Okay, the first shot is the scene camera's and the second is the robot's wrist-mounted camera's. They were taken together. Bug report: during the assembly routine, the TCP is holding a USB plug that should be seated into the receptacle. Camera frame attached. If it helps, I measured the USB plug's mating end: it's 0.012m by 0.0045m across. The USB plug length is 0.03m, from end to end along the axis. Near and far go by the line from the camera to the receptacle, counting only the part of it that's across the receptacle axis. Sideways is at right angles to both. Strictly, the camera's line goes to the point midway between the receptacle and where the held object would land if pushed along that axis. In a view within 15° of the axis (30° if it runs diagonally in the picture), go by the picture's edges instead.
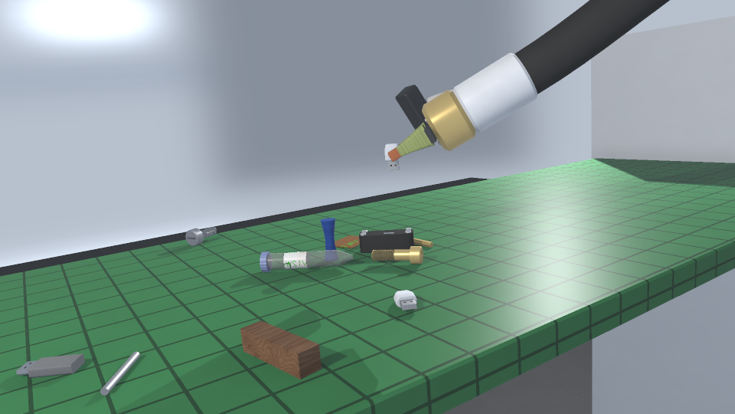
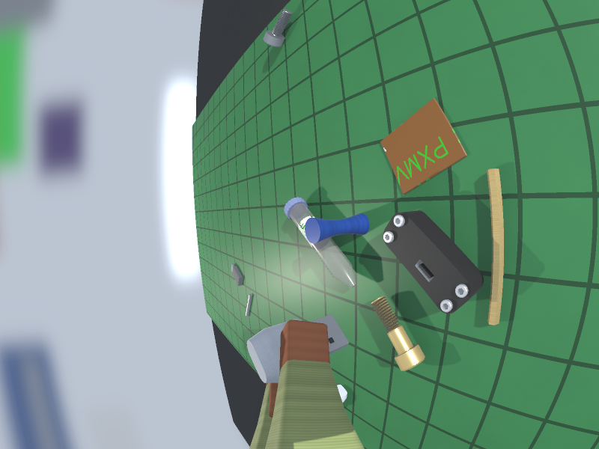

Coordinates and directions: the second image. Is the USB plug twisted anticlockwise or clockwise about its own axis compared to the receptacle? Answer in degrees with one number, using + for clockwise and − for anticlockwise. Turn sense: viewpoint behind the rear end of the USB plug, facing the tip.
2

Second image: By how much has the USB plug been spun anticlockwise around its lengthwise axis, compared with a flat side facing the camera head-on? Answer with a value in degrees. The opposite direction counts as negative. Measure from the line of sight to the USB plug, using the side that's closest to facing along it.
14

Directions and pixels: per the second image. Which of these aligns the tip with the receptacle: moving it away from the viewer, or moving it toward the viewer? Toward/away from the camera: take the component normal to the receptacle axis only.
Away

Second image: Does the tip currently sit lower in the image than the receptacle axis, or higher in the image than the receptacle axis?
Lower

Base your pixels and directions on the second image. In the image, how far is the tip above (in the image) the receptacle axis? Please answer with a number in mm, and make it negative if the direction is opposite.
-8.9

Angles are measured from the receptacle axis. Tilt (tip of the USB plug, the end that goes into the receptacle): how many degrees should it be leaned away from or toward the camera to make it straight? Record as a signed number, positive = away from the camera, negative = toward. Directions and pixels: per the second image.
2°

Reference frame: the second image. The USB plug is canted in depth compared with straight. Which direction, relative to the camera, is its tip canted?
Toward the camera
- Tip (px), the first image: (393, 170)
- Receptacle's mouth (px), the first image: (388, 232)
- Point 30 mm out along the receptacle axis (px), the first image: (387, 207)
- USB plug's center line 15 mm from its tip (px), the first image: (392, 157)
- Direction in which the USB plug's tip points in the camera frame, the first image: [0.09, 0.97, 0.22]
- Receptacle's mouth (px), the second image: (424, 270)
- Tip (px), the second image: (338, 330)
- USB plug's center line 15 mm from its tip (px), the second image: (300, 346)
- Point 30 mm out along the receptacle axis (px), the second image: (391, 284)
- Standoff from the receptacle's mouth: 72.5 mm
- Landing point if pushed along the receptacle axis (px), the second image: (441, 280)
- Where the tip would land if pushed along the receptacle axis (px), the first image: (398, 231)
